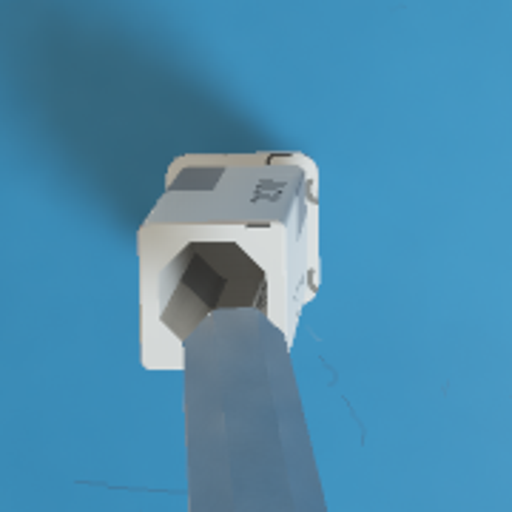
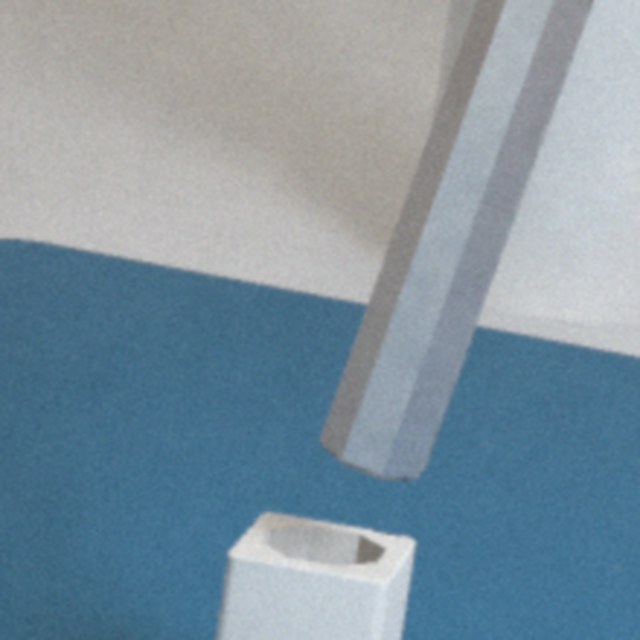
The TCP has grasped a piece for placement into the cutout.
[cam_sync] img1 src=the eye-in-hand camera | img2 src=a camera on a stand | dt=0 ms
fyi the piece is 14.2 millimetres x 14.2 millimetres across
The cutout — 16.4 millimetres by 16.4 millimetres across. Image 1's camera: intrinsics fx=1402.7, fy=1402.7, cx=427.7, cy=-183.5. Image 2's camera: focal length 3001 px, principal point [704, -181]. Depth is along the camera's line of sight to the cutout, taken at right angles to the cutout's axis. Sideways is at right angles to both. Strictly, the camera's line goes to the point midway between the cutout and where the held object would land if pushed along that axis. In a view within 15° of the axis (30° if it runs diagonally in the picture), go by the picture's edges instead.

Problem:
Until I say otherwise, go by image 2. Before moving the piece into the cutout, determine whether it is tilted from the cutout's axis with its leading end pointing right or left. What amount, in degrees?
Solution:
Left, 11°
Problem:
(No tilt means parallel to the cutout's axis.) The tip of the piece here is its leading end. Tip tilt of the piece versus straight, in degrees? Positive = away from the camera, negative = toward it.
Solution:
+2°
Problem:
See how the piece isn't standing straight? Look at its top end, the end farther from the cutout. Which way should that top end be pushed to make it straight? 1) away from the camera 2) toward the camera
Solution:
1
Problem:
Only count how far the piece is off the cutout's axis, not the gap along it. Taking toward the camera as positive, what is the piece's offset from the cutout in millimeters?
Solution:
5 mm
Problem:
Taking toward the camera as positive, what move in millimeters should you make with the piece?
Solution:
-5 mm
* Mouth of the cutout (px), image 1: [212, 295]
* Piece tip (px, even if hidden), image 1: [233, 356]
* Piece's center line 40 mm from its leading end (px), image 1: [252, 491]
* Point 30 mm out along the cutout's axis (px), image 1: [176, 375]
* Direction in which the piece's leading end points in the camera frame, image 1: [-0.19, 0.00, 0.98]
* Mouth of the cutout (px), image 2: [324, 545]
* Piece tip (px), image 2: [370, 459]
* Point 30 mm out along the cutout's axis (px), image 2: [356, 331]
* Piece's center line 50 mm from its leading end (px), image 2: [493, 117]
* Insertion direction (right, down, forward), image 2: [-0.15, 0.99, 0.04]
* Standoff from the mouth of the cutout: 14 mm
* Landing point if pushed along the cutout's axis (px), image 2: [355, 559]
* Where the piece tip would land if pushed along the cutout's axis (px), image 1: [247, 320]
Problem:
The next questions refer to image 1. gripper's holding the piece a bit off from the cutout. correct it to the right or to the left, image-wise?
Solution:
to the left
